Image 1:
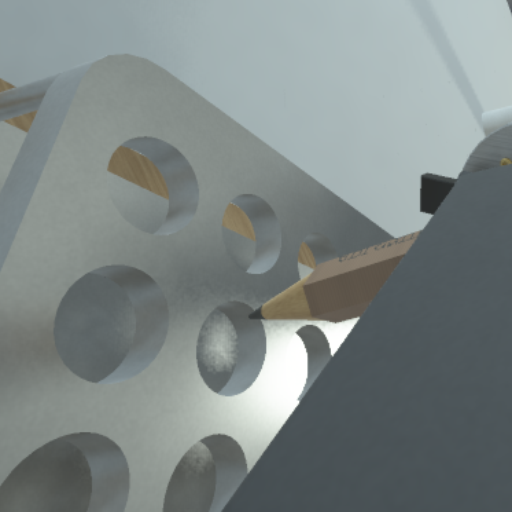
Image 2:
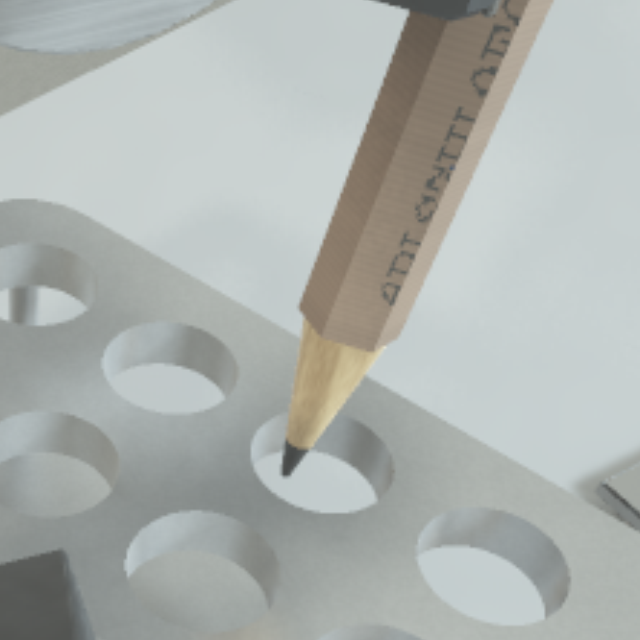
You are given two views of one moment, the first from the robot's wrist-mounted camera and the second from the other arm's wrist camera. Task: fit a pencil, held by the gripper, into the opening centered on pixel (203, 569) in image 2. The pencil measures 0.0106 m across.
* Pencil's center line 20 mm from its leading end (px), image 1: (330, 292)
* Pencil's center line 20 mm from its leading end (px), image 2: (351, 316)
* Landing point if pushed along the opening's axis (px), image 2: (266, 539)
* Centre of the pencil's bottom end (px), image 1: (250, 316)
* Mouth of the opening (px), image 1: (234, 347)
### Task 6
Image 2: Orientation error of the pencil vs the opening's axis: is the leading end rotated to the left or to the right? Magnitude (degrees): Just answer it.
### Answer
6° left
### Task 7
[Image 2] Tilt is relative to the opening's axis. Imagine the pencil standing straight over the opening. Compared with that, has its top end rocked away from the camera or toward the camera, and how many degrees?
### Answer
Away from the camera, 11 degrees.
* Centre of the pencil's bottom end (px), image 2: (285, 474)
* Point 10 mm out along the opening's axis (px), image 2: (216, 512)
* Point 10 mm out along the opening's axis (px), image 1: (276, 340)
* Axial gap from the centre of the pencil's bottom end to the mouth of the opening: 11.2 mm
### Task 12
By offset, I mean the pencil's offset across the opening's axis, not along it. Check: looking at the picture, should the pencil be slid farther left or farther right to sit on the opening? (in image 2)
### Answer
Farther left
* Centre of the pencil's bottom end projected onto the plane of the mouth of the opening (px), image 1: (201, 325)
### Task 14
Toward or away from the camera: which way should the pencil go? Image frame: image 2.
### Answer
Toward the camera
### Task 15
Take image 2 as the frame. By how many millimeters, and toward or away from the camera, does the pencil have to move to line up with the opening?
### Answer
7.0 mm toward the camera.
